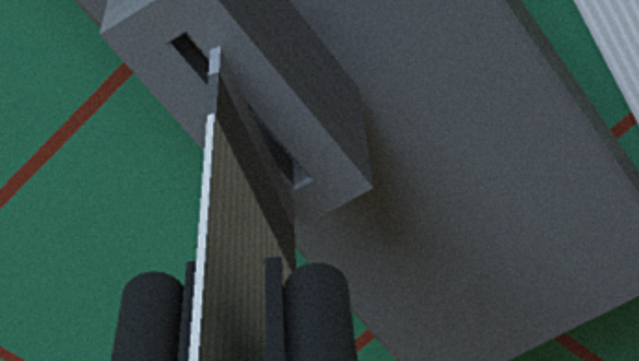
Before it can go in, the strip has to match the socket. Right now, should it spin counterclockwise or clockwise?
counterclockwise

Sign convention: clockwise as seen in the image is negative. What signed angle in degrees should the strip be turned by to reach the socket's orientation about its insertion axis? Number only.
14

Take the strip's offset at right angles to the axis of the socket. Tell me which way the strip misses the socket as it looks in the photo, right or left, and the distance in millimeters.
Right, 1 millimeter

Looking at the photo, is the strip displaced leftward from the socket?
No

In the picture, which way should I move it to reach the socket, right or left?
left

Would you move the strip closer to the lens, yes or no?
Yes

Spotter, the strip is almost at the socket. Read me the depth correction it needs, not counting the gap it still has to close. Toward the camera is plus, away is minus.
+1 mm
